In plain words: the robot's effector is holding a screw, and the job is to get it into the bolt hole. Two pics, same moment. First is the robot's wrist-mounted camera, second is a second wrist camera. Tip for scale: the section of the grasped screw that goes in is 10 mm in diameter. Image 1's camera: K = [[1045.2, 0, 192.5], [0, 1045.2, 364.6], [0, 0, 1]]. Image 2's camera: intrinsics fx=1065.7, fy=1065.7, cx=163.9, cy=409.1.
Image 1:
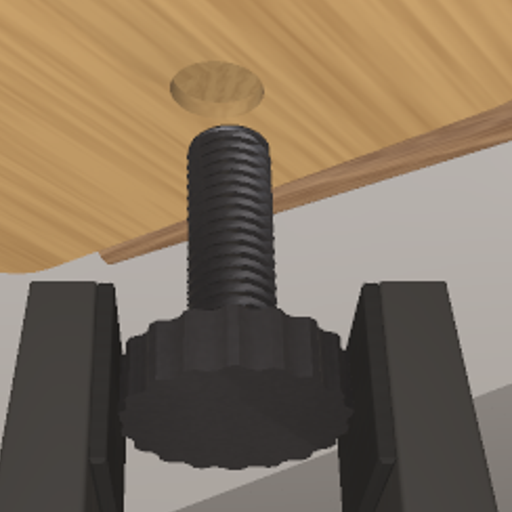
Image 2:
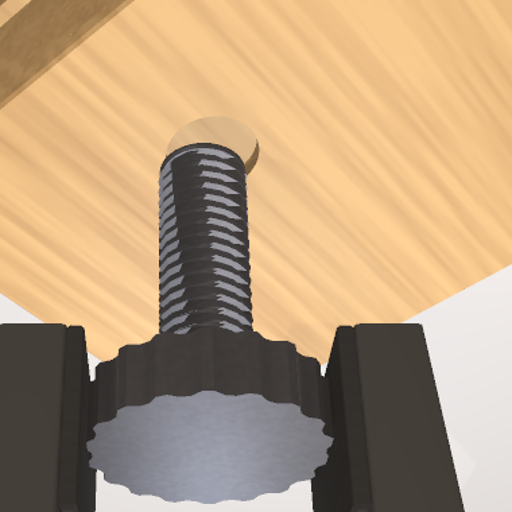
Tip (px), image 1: (228, 150)
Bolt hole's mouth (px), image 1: (216, 90)
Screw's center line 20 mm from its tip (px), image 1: (231, 294)
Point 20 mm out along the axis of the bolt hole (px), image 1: (207, 242)
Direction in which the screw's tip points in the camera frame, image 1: [0.00, -0.87, 0.49]
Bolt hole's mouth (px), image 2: (212, 154)
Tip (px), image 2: (202, 171)
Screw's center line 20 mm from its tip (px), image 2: (205, 319)
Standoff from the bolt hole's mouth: 6 mm
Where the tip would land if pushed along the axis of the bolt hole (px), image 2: (198, 135)
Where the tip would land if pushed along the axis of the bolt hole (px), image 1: (231, 106)
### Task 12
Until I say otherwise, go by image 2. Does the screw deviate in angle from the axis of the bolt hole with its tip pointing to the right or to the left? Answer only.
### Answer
Right
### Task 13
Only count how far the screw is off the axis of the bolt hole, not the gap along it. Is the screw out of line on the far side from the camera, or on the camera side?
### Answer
On the camera side, 3 mm.
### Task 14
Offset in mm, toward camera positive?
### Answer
3 mm
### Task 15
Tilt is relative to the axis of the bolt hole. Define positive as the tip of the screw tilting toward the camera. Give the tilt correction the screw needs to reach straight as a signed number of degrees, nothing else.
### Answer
-7
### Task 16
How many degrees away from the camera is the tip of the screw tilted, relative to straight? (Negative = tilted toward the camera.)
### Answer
-7°
